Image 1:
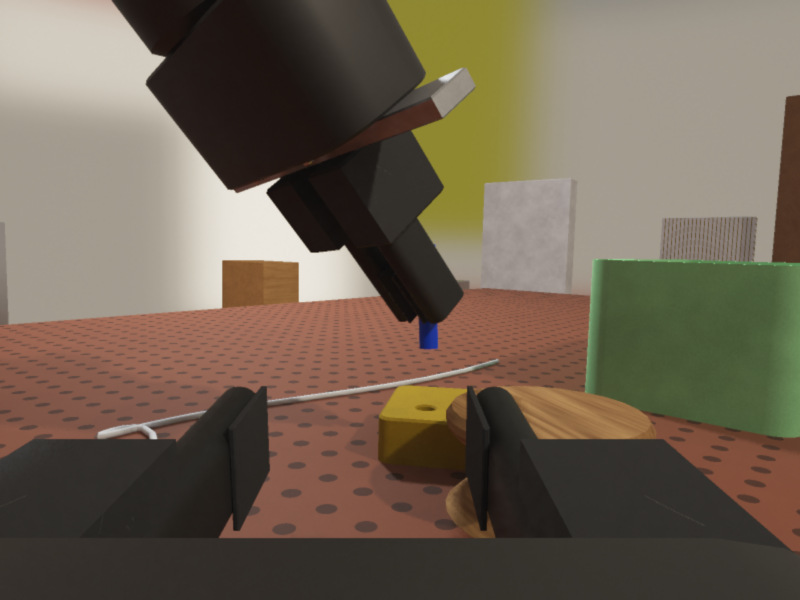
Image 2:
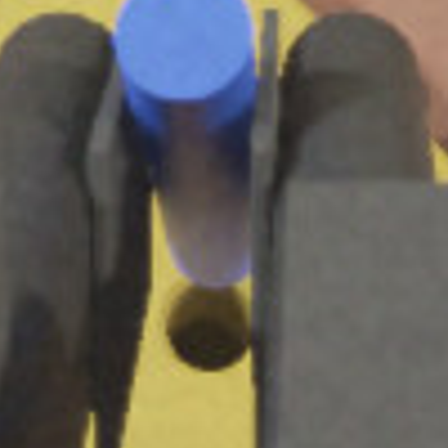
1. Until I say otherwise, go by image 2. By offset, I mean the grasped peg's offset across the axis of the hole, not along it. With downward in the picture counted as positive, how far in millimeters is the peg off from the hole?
-0.9 mm
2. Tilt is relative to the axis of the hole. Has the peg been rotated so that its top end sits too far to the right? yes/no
no
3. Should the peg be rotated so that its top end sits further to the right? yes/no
yes
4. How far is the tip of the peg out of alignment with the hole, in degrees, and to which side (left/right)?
5 degrees, right
